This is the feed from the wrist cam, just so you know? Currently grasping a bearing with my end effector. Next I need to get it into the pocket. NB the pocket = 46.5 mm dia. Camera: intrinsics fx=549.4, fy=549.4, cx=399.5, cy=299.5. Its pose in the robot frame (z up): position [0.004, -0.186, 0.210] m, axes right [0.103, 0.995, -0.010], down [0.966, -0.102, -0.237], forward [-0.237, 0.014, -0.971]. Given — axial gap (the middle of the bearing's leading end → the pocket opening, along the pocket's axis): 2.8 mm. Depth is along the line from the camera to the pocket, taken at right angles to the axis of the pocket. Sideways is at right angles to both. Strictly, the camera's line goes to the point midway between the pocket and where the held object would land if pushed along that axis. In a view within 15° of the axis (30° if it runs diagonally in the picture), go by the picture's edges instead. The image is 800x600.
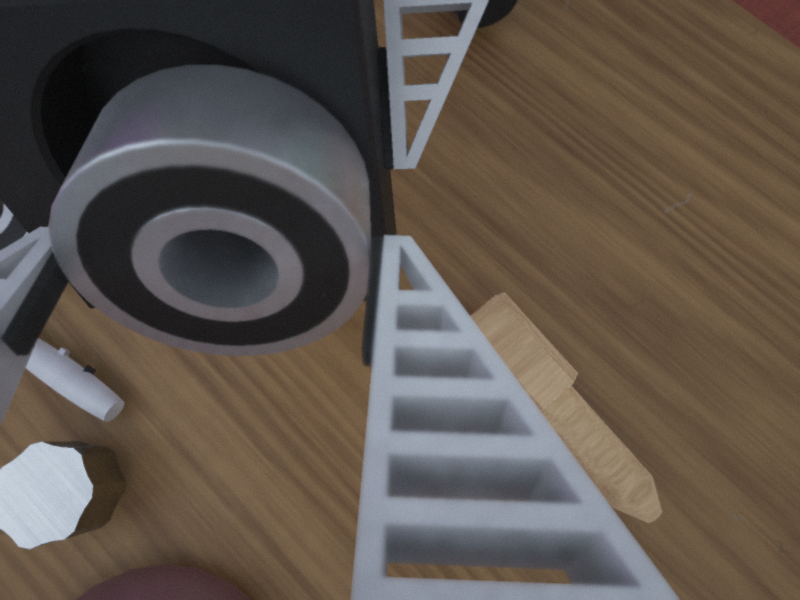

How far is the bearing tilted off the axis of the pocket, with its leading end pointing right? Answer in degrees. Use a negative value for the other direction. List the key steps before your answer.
Leading end at (236, 193)
10 mm back along its center line: (228, 233)
If it were straight, that would be at (223, 233)
The difference has a component of 3.8 px right
At about 6.5 px/mm, that's 3.8 / 6.5 = 0.6 mm
Its rear end leans asin(0.6 / 10) = 3° that way, so its leading end points left
So: -3

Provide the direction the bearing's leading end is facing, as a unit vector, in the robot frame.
[-0.90, 0.03, -0.44]

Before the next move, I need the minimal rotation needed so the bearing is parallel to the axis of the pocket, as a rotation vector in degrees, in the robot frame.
[2, 1, -4]

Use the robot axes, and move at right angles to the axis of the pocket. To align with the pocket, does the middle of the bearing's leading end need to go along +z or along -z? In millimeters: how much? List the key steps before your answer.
Move right ≈ -8.7 mm, along [0.31, 0.84, -0.44]
Move farther from the camera ≈ 1.8 mm, along [0.31, -0.53, -0.79]
z: -8.7 × -0.44 + 1.8 × -0.79 = 2.4 mm
So: 2.4 mm +z

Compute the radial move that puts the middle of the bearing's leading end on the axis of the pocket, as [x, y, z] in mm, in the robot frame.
[-2.1, -8.2, 2.4]

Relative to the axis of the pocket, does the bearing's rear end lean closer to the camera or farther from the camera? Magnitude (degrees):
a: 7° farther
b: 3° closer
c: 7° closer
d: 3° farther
b

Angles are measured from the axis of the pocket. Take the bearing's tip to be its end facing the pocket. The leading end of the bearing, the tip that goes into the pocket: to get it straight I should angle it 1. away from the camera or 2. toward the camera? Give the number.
2
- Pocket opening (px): (187, 170)
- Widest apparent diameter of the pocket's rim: 300 px
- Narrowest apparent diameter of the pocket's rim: 201 px
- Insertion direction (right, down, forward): [0.02, -0.78, 0.63]
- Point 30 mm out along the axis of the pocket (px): (131, 306)
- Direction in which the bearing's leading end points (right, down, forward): [-0.06, -0.77, 0.64]
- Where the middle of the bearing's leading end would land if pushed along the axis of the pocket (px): (239, 183)
